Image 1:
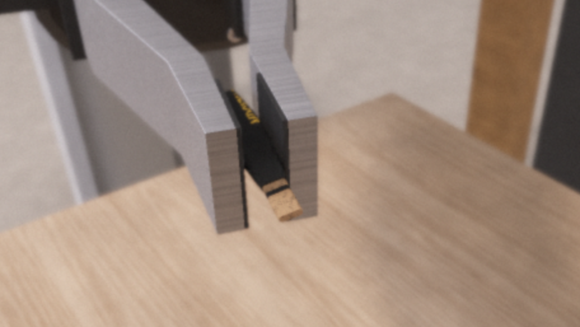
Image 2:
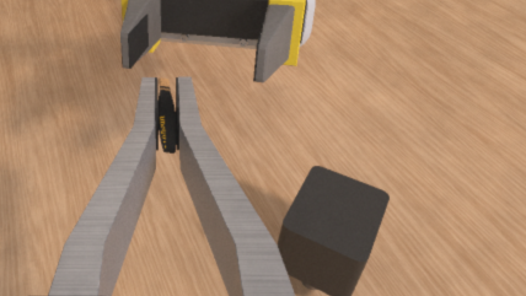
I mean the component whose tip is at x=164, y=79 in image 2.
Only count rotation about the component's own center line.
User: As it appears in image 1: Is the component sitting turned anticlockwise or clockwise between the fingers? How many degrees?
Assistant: 13° anticlockwise
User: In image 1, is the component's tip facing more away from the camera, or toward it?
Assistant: Toward
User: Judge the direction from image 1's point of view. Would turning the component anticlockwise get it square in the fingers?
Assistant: No
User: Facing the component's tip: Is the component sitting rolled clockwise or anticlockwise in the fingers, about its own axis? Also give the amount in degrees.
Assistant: 13° anticlockwise
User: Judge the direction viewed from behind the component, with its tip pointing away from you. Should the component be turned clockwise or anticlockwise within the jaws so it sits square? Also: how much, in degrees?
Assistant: 13° anticlockwise
